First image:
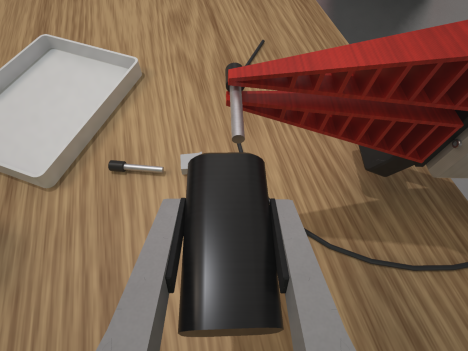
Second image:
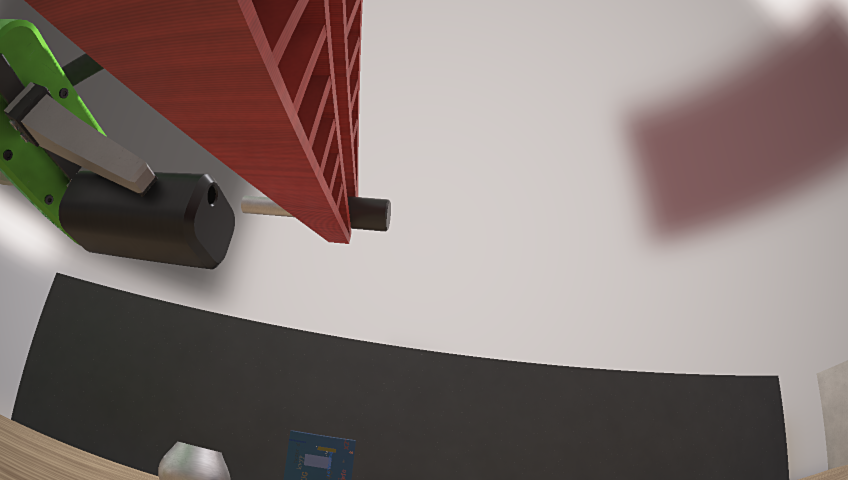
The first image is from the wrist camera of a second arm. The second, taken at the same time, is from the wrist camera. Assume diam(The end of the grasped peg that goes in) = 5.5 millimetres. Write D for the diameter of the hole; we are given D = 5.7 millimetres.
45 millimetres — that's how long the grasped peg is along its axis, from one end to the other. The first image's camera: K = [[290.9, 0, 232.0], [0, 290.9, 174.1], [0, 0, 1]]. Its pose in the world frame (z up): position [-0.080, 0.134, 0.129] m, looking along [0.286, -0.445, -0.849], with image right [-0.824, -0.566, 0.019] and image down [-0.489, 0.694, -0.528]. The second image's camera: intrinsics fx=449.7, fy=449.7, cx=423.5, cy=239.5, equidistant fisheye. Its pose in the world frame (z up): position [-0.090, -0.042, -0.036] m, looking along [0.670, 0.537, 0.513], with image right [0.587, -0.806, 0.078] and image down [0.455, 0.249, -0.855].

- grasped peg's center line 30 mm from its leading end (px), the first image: [235, 90]
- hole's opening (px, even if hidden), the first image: [246, 159]
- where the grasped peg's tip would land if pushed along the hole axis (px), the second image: [214, 202]
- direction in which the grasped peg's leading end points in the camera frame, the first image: [0.03, 0.84, -0.55]
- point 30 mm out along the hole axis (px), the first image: [242, 104]
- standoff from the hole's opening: 11 mm
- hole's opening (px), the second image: [212, 195]
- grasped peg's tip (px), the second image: [244, 204]
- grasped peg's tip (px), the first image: [238, 139]
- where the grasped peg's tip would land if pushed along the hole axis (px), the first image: [239, 160]
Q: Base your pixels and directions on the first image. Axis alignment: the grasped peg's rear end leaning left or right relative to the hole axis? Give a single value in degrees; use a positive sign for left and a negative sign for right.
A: 0
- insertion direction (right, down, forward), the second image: [-1.00, -0.09, 0.04]
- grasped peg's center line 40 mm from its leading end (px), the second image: [372, 214]
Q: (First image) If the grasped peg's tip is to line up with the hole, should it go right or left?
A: right
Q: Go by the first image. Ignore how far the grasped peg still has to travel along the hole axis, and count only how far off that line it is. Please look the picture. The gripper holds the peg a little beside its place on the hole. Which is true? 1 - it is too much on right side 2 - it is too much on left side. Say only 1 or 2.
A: 2
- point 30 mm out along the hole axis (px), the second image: [302, 201]
